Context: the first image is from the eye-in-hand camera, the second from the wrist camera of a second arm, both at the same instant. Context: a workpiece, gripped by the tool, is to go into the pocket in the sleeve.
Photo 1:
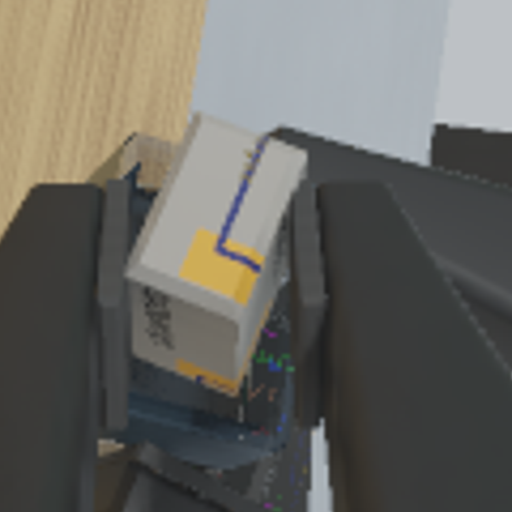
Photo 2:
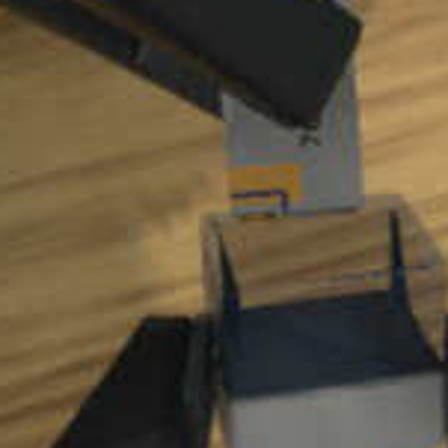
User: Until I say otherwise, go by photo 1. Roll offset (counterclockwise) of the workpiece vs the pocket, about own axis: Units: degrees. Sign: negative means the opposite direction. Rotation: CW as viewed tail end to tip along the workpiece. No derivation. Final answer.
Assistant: -13
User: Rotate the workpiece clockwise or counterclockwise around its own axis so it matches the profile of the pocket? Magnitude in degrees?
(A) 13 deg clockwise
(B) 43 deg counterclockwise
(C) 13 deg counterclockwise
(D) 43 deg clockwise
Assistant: C
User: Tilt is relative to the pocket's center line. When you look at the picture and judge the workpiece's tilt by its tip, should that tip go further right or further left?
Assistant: The tip should go further left.
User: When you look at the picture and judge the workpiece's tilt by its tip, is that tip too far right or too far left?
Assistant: The tip is too far right.
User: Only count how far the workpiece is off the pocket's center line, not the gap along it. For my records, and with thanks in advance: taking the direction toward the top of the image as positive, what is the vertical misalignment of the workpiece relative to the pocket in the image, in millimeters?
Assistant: -2 mm
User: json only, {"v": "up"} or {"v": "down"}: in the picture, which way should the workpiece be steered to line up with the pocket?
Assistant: {"v": "up"}
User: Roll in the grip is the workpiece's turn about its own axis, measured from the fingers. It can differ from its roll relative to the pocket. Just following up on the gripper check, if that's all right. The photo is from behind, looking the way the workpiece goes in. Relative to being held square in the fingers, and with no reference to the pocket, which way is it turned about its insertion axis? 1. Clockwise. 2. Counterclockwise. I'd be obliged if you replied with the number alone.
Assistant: 1
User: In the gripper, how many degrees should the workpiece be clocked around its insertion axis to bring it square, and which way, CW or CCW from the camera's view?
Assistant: 23° CCW
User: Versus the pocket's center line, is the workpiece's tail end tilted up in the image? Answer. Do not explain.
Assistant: Yes
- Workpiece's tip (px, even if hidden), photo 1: (216, 303)
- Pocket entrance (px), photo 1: (206, 287)
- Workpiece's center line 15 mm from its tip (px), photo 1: (216, 246)
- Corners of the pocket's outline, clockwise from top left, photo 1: (145, 154), (304, 201), (270, 425), (99, 381)
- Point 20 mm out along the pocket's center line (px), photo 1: (288, 233)
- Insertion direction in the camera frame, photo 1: [-0.31, 0.41, 0.86]
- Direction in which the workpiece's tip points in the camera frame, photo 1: [0.02, 0.50, 0.87]
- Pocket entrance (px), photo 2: (319, 239)
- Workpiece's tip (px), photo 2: (300, 213)
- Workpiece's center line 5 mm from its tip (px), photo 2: (296, 168)
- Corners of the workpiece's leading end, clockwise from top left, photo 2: (246, 213), (355, 205), (356, 213), (241, 222)
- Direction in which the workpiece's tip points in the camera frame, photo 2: [0.07, 0.99, 0.08]
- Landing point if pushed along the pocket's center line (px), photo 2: (300, 241)
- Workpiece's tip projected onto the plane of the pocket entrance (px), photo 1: (203, 311)
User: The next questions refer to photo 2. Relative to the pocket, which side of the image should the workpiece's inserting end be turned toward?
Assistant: Left
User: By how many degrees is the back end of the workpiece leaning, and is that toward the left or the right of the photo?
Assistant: 3°, toward the left.
